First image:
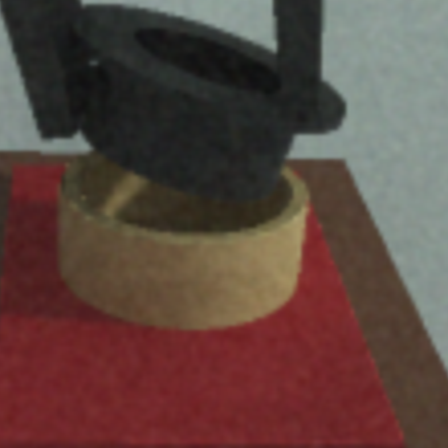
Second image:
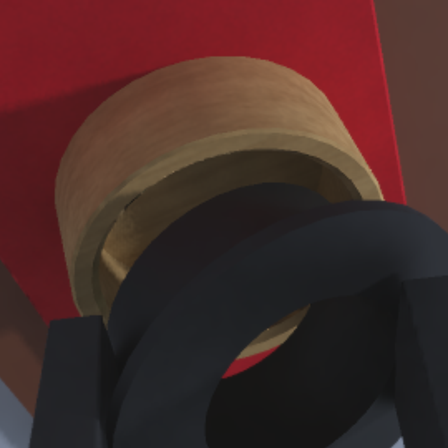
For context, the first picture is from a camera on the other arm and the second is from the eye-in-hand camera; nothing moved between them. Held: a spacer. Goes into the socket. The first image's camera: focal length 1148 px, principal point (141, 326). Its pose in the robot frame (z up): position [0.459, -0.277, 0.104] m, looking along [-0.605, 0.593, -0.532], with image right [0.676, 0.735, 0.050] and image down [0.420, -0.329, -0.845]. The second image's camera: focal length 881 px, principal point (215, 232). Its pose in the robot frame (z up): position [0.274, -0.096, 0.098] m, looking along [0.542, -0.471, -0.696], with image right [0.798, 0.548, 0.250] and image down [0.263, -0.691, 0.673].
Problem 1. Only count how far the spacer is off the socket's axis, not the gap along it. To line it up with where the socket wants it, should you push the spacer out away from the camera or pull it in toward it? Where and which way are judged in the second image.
Pull in

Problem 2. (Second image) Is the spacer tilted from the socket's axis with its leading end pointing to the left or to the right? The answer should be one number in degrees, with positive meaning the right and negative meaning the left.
-15

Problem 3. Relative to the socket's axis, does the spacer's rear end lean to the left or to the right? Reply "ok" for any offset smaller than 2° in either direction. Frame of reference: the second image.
Right

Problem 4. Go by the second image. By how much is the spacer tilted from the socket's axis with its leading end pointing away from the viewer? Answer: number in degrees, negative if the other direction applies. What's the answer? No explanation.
3

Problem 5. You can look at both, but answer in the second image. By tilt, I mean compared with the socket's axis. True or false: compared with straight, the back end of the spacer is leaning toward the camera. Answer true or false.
true

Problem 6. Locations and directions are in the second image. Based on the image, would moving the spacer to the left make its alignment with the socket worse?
Yes
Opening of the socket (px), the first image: (184, 184)
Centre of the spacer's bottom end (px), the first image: (177, 152)
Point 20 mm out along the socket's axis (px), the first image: (193, 68)
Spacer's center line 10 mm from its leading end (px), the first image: (197, 95)
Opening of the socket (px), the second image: (233, 262)
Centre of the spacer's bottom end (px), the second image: (234, 303)
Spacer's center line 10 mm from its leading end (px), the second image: (276, 353)
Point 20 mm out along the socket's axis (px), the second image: (280, 386)
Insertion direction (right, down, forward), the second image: [-0.25, -0.67, 0.70]
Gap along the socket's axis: 5.9 mm
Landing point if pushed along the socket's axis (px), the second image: (222, 269)
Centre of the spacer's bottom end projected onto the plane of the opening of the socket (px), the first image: (174, 185)

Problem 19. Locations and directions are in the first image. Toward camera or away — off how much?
0.7 mm toward the camera.
